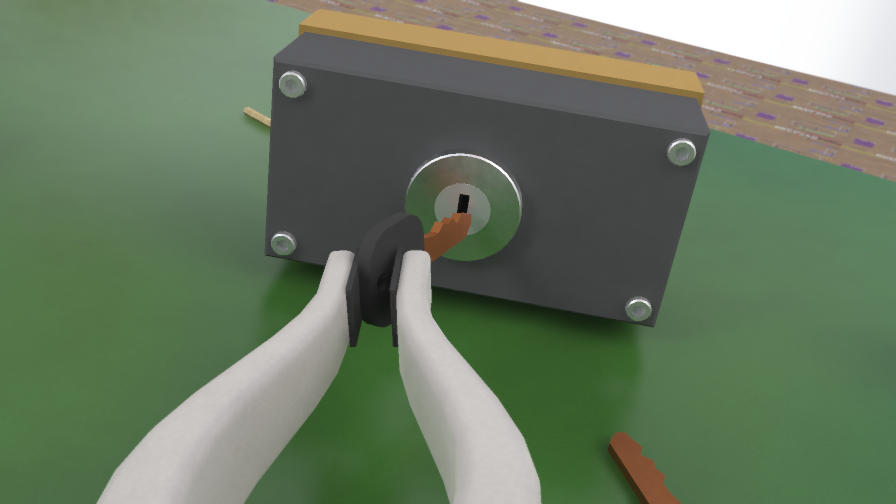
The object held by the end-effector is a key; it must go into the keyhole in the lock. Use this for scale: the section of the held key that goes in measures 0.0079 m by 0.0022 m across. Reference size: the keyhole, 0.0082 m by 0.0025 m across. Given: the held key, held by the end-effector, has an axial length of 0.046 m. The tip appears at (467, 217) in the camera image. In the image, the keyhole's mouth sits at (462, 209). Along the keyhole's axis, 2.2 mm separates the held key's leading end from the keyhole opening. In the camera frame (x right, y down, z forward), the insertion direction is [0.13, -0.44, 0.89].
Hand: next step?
Swing the key's rear end 21° right, pivoting on its tip. Twist it 9° clockwise, as seen from its rear end. Shift the key 1.7 mm left and 0.7 mm toward the camera. Then guide it straight in.
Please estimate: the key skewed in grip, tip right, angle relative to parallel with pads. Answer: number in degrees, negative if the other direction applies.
+26
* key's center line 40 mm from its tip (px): (379, 277)
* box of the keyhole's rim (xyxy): [454, 193, 469, 225]
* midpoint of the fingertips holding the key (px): (381, 274)
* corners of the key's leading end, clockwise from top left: (463, 212), (471, 214), (471, 223), (463, 221)
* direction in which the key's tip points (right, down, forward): [0.47, -0.34, 0.81]
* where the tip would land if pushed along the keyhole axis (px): (468, 214)
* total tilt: 21°
